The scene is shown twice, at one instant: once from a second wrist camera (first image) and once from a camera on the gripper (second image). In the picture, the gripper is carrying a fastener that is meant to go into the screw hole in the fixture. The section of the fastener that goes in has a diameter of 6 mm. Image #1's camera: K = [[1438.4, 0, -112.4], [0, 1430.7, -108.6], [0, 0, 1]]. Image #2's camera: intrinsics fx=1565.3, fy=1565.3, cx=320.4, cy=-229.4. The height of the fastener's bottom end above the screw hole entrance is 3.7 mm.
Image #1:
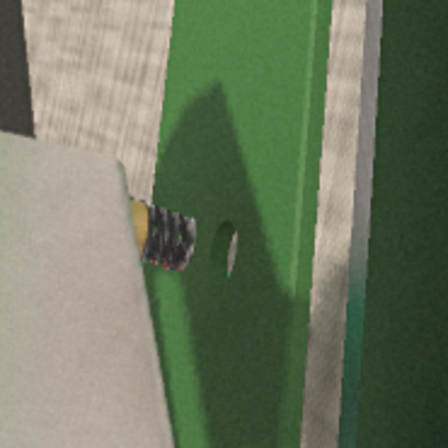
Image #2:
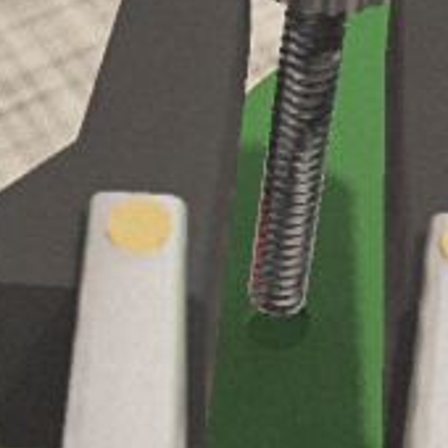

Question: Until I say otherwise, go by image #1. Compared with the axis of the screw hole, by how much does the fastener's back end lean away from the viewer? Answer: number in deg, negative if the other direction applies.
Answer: 3
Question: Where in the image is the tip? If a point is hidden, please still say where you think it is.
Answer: [187, 246]
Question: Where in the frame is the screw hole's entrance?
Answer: [222, 253]
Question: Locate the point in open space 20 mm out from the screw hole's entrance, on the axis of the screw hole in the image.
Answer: [34, 212]
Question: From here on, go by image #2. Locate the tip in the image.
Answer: [276, 297]
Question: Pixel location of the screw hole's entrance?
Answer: [277, 321]
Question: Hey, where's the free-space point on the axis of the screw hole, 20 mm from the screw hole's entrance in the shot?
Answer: [283, 187]
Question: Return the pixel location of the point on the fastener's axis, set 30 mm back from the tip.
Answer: [310, 57]
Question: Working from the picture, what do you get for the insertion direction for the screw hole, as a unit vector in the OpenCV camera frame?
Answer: [-0.04, 0.84, 0.55]
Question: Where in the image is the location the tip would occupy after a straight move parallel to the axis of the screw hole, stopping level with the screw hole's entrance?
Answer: [275, 321]
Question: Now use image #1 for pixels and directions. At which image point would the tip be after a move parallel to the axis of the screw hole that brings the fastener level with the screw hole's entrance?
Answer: [221, 254]
